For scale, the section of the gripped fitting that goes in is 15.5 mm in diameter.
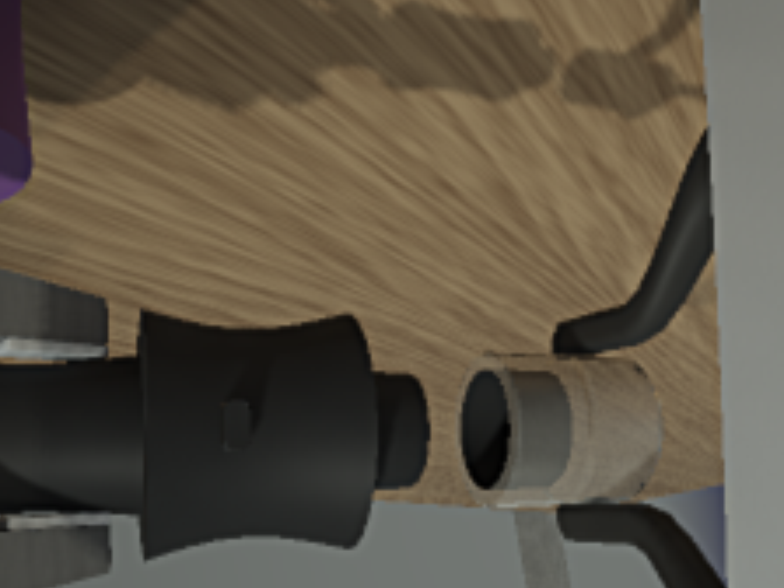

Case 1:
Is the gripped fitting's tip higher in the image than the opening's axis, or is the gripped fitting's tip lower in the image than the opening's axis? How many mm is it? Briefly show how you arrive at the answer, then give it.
Tip at (410, 430), opening at (483, 429)
Gap along the axis ≈ 10.8 mm
Pushed straight in, it lands at (483, 429)
Its miss has a component of 0.0 px down in the image
Scale that way ≈ 7.22 px/mm
Offset = 0.0 / 7.22 = 0.0 mm
=> 0.0 mm
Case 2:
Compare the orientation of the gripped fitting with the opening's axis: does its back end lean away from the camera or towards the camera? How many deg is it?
0 degrees
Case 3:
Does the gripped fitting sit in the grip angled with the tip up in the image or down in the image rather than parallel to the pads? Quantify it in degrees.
0 degrees
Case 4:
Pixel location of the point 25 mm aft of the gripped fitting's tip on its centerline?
(224, 433)
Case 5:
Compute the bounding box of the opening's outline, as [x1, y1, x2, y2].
[460, 369, 510, 489]
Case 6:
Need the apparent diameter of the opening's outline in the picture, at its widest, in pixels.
121
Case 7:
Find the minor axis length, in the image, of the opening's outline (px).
50
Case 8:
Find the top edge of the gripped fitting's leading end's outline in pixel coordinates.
(410, 375)
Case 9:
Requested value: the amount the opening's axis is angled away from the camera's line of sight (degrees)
66
